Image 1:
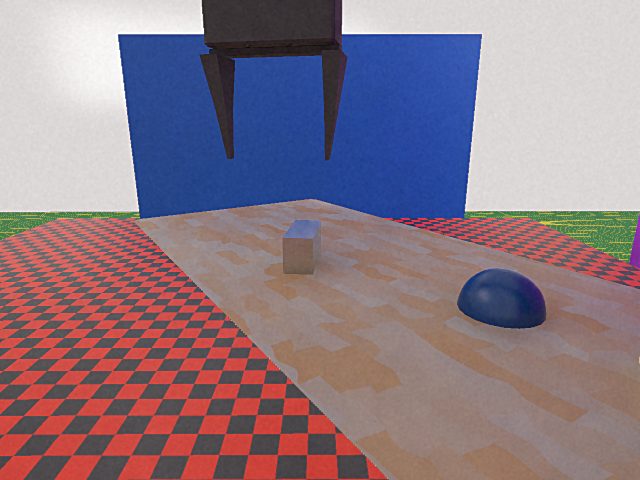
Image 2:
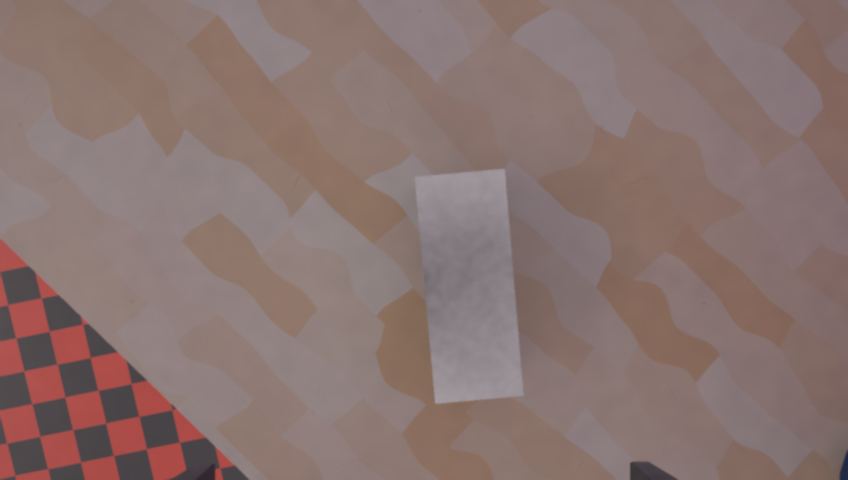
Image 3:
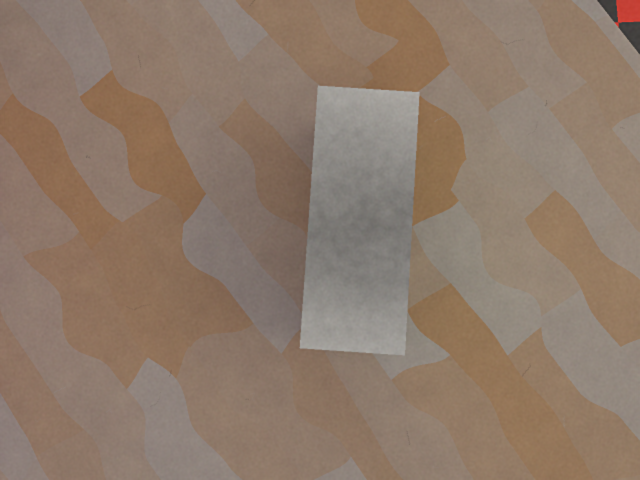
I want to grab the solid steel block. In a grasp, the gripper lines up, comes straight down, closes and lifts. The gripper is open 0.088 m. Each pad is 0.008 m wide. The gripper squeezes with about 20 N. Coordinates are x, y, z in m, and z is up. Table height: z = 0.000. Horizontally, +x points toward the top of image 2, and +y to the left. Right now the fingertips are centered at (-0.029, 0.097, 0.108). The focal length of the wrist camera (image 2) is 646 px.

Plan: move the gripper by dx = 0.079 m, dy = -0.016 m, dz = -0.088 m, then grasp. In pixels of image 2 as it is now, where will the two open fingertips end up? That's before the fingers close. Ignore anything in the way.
(338, 142) and (596, 141)

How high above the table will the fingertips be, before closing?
0.020 m

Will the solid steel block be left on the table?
Yes
